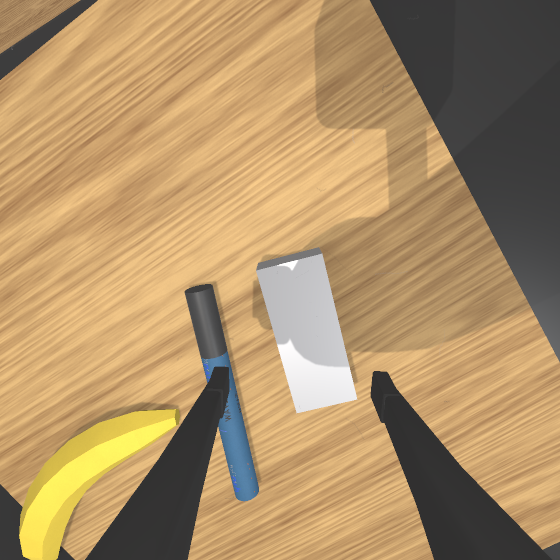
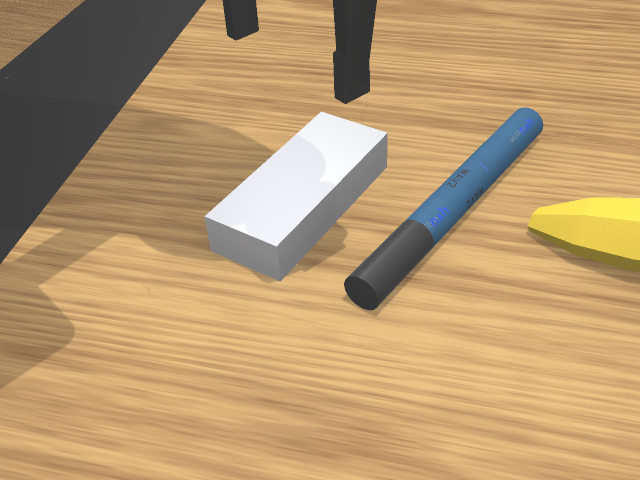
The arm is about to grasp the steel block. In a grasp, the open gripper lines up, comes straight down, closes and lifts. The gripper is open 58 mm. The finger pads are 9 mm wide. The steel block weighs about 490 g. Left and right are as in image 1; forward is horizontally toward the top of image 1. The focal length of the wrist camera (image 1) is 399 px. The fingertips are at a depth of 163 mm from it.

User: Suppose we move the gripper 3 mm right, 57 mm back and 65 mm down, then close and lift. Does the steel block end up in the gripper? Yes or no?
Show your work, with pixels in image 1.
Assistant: Open fingertips: (250, 411) and (346, 414)
Their height above the table: 13 mm
Way in: clear.
The fingers overlap it by 6 mm from their tips.
They only catch its edge, so the first finger pushes it aside.
Answer: No
